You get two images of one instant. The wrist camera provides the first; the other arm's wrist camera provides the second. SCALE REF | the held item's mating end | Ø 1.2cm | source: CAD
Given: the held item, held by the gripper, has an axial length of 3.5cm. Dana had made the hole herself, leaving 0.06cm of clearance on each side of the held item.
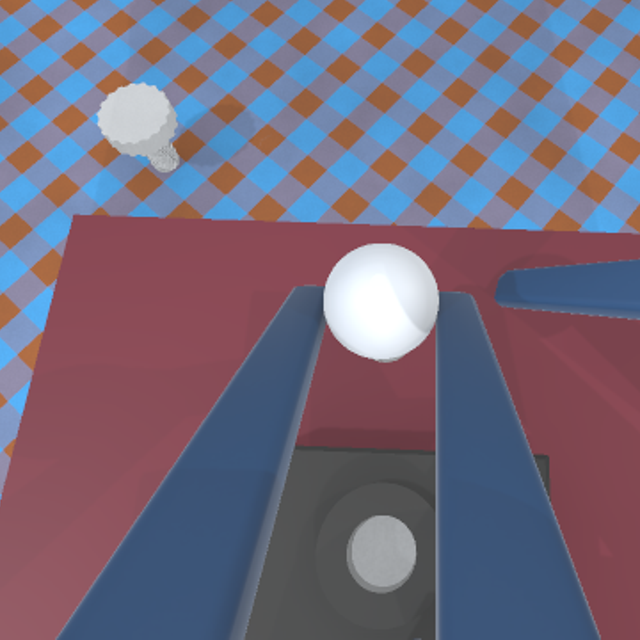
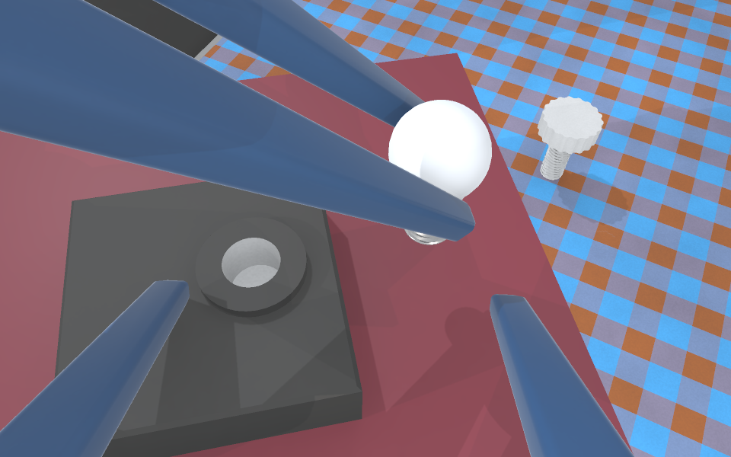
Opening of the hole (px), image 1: [381, 553]
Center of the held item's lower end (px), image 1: [385, 335]
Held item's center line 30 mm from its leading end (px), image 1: [380, 291]
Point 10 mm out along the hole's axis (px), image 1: [379, 556]
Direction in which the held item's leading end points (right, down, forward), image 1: [0.00, 0.40, 0.92]
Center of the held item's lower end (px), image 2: [427, 224]
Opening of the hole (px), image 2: [251, 261]
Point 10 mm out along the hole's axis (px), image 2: [244, 236]
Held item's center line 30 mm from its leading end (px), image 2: [442, 134]
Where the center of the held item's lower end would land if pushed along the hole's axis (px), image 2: [427, 228]
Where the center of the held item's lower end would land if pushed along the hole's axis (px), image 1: [386, 337]
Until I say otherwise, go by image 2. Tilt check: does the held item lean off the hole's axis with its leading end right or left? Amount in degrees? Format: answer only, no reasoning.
0°
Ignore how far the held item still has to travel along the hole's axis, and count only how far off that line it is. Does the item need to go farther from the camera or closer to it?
Closer to the camera, by 6.9 mm.
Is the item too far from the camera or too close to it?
Too far from the camera, by 6.9 mm.
